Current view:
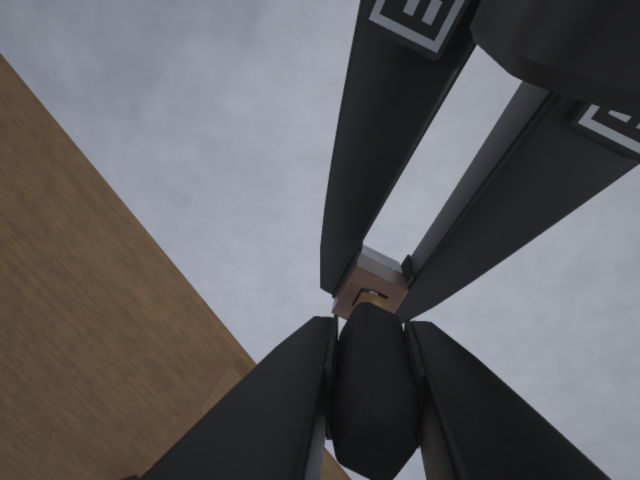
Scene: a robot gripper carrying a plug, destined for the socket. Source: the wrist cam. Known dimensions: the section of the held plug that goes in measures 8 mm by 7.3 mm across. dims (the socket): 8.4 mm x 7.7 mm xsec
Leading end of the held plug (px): [369, 306]
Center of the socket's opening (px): [368, 302]
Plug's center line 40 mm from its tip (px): [374, 429]
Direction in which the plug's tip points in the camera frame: [0.13, -0.27, 0.95]
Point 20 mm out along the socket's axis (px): [370, 344]
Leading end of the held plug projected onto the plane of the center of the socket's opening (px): [368, 303]
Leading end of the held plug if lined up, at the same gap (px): [368, 305]
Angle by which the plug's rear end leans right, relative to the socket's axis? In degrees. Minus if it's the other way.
0
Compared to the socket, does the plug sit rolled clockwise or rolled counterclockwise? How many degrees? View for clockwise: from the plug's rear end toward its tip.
0°
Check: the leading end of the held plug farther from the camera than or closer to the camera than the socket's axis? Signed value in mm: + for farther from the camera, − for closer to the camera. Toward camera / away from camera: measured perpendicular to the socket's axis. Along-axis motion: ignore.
0
